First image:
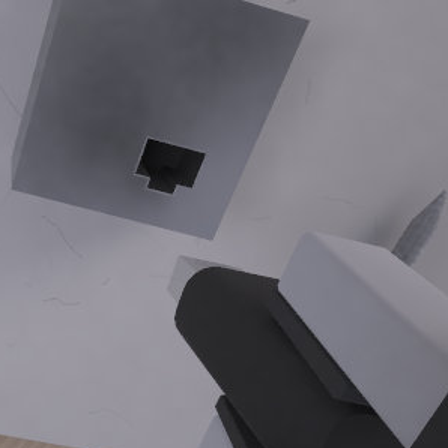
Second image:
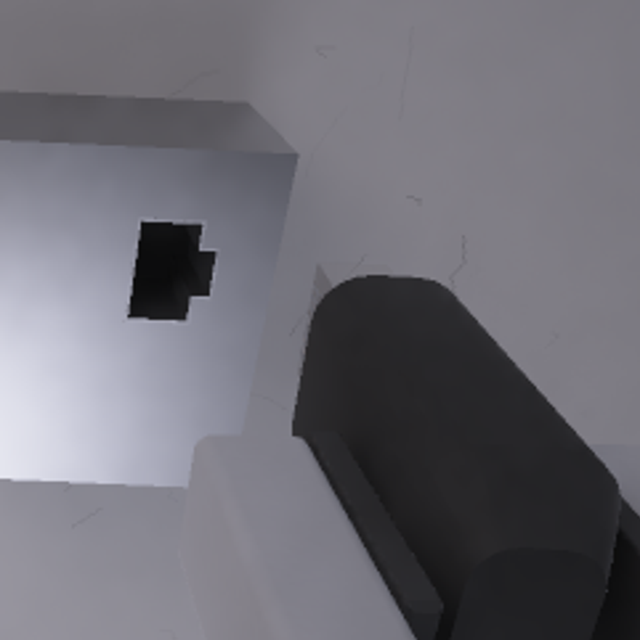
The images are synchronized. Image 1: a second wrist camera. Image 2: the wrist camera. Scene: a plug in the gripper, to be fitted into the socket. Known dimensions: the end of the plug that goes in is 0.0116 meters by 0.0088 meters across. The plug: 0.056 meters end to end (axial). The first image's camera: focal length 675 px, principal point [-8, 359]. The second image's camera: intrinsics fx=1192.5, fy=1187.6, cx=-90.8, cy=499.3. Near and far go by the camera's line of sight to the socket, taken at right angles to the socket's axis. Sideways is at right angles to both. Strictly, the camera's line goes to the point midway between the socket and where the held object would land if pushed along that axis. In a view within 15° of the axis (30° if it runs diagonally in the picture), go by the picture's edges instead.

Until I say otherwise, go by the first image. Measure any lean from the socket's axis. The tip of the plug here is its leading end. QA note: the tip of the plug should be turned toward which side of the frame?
Right
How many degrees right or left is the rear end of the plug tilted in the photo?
4° right.
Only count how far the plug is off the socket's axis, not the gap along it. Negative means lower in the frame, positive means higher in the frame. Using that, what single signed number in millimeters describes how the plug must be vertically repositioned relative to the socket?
+13.4 mm
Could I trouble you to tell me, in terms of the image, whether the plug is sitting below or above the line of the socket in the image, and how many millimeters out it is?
Below, 13.4 mm
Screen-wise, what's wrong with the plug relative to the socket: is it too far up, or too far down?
It's too far down on the screen.
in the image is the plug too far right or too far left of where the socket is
too far right
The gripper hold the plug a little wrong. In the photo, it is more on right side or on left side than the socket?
Right side
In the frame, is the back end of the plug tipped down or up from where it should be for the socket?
up
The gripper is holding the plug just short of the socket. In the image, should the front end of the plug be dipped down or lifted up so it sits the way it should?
up
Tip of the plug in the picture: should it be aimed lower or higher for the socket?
higher
